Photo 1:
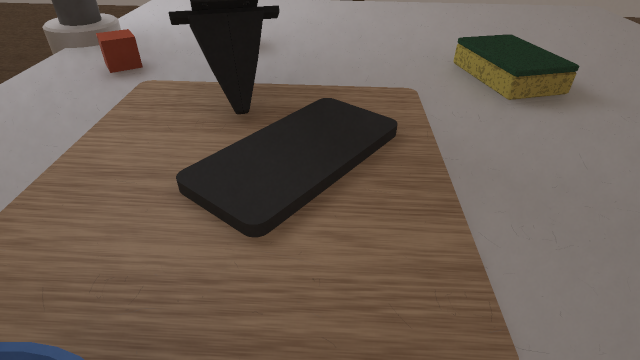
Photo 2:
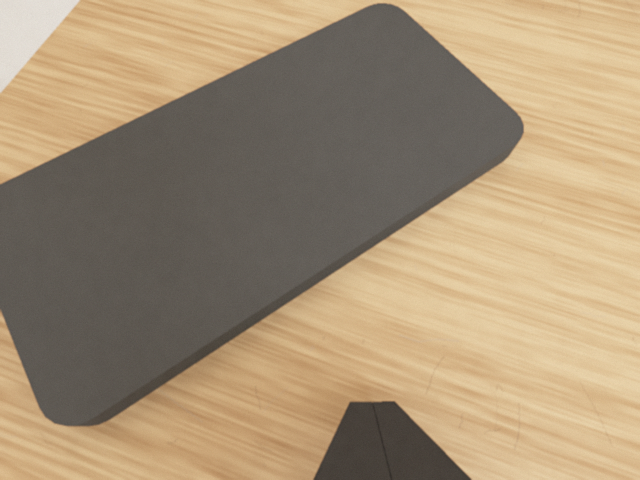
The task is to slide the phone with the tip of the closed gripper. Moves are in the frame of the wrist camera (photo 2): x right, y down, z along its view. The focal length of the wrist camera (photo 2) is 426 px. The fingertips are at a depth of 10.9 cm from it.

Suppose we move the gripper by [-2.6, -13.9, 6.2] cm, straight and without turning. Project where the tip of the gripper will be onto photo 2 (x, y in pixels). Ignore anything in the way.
[288, 9]

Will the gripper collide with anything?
Yes.
